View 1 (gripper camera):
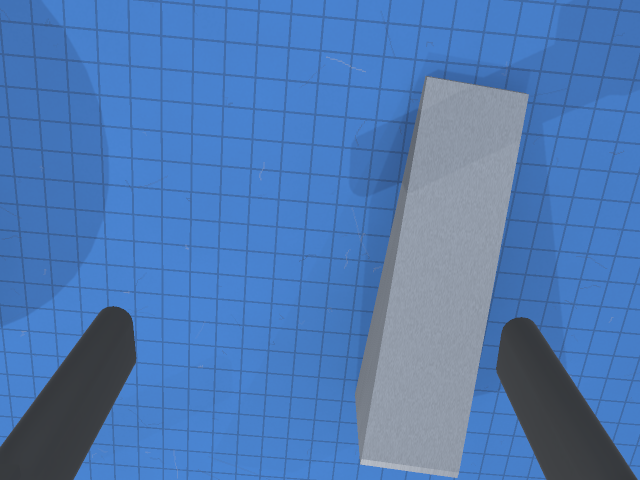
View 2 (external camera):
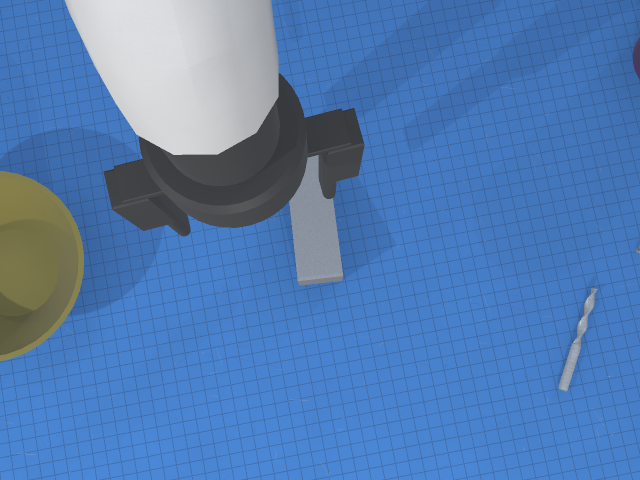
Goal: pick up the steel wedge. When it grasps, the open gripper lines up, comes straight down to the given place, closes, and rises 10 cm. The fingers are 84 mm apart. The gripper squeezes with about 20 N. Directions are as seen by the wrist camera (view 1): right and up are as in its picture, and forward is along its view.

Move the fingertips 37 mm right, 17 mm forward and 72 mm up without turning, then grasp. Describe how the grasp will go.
The fingers miss it, and close on air.

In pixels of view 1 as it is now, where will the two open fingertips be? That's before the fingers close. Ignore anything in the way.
(296, 49) and (620, 58)

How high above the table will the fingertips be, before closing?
12 mm

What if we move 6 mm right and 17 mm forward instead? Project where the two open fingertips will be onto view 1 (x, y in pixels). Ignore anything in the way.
(177, 328) and (502, 337)

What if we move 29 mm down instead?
(135, 464) and (498, 474)

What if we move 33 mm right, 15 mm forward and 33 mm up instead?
(281, 201) and (609, 210)

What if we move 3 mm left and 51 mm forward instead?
(175, 312) and (442, 320)

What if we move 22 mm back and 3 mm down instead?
(102, 374) and (530, 385)
